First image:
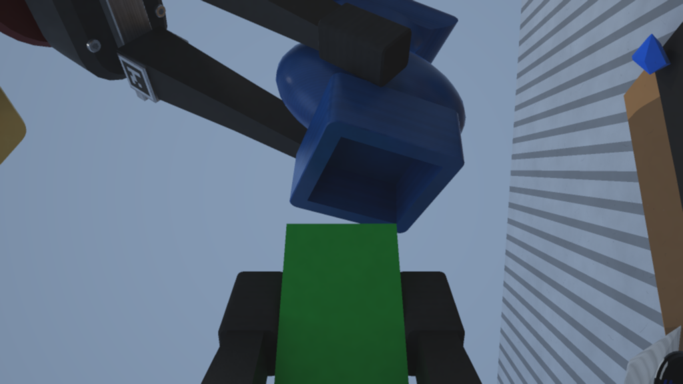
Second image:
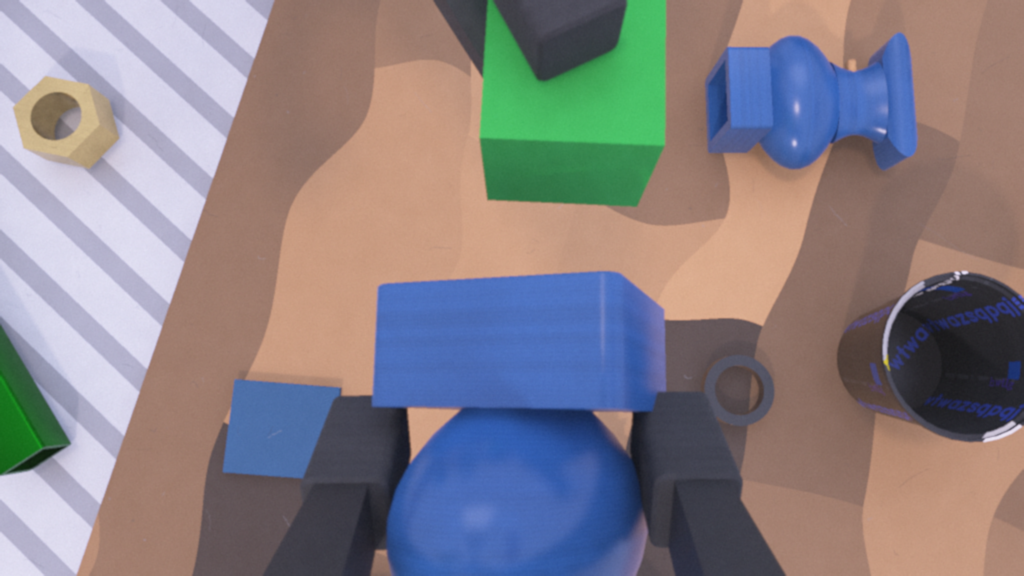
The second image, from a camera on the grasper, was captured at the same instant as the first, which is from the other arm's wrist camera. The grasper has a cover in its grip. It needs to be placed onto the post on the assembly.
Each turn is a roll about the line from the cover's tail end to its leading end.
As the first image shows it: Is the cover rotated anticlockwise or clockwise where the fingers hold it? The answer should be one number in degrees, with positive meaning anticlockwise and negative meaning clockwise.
-20
